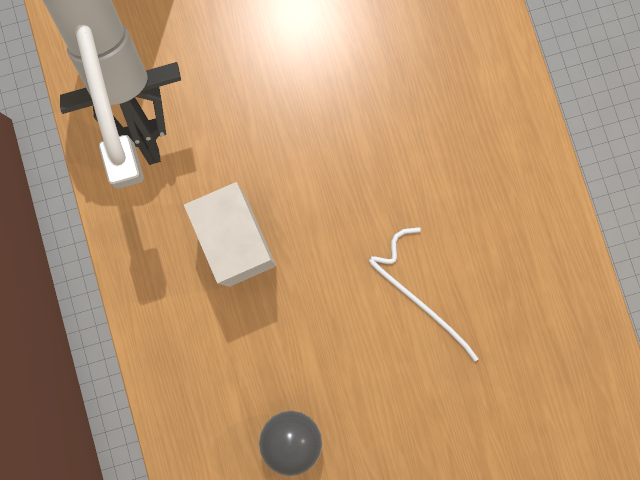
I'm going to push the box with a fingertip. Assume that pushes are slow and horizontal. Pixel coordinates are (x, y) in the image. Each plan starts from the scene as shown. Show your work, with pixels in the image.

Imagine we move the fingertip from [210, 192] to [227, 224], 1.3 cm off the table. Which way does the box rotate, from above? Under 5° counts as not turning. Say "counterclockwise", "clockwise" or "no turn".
Center of mass: [232, 237]
The line of the push goes through the center of mass.
That leaves almost no lever to turn it.
Answer: no turn

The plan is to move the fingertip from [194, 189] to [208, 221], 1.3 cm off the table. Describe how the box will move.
Center of mass: [232, 237]
Looking along the push, its line passes 2.0 cm right of the center of mass.
Pushing on the right turns it counterclockwise.
Answer: It slides, and turns counterclockwise by about 10° (seen from above).
